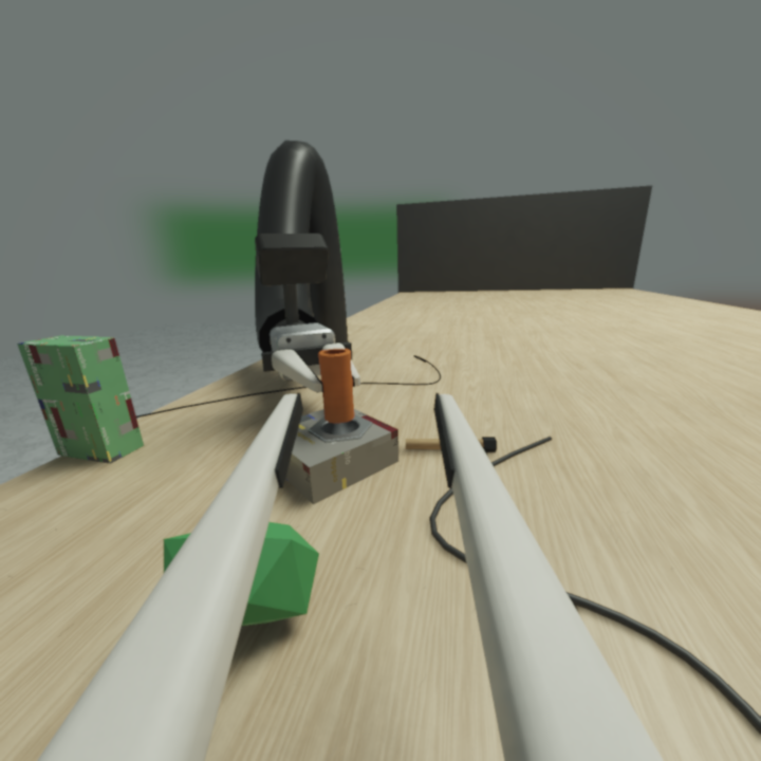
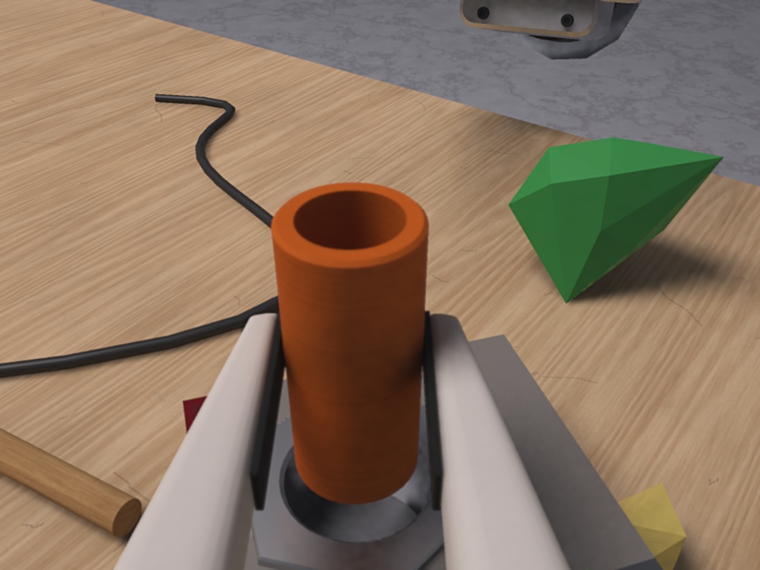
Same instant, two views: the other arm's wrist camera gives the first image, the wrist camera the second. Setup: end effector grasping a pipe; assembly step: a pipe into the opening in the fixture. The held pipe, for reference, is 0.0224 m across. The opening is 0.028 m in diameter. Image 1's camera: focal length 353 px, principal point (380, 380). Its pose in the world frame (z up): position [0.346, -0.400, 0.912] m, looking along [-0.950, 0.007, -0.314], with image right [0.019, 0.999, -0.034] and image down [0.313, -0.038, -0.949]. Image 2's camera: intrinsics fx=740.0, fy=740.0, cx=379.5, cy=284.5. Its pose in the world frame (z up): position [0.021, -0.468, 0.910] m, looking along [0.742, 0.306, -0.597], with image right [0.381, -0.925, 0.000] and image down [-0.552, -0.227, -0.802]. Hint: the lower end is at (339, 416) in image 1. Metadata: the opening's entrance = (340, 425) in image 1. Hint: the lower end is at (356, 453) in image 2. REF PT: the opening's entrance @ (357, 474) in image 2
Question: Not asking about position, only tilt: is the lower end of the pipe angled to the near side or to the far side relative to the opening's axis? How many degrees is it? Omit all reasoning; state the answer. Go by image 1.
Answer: 0°

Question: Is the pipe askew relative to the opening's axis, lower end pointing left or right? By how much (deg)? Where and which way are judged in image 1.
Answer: 0°

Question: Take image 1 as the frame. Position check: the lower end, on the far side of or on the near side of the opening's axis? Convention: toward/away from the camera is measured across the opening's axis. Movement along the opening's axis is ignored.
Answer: far side

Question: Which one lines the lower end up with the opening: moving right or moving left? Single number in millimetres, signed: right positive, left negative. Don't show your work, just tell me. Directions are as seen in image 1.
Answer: 0
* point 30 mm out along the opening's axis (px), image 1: (337, 388)
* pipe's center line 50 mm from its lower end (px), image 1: (334, 351)
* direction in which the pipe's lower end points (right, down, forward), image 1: [0.04, 0.95, 0.31]
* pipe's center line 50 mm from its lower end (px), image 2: (350, 219)
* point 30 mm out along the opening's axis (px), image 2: (354, 356)
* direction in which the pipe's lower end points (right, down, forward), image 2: [0.00, 0.80, 0.60]
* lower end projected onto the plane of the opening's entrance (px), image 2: (357, 477)
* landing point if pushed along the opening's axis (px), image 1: (340, 425)
